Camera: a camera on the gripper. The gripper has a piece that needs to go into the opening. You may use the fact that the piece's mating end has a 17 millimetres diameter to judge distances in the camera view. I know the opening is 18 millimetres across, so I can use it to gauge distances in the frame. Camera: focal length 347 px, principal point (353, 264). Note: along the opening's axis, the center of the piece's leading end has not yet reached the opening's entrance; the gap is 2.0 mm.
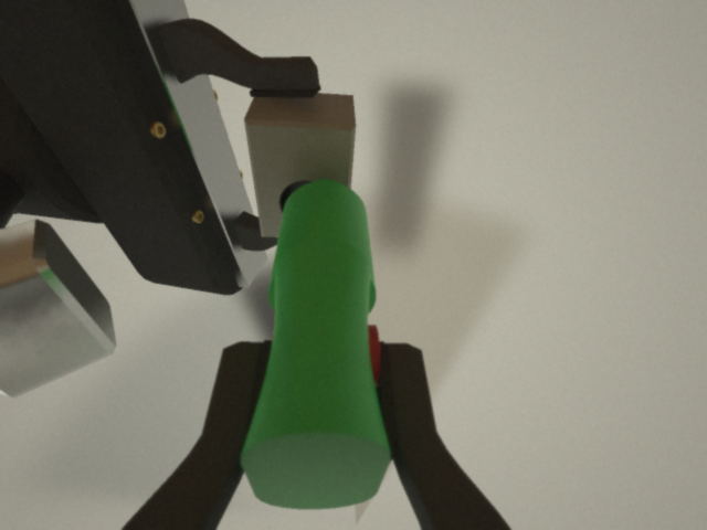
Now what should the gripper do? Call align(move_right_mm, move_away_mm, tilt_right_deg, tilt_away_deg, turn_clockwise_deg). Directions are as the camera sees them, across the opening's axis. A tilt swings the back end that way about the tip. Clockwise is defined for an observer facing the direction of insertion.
align(-6.0, 3.7, 0, 3, 0)
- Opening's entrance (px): (307, 205)
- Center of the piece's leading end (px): (325, 200)
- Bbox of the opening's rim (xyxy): [280, 181, 334, 225]
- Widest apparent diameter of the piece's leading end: 49 px
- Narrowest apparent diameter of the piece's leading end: 42 px
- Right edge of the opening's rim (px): (334, 207)
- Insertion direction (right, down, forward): [-0.03, -0.71, 0.70]
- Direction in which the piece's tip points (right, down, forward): [-0.04, -0.68, 0.73]
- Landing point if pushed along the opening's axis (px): (326, 197)
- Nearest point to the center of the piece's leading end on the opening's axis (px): (307, 208)
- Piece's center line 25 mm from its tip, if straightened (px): (324, 253)
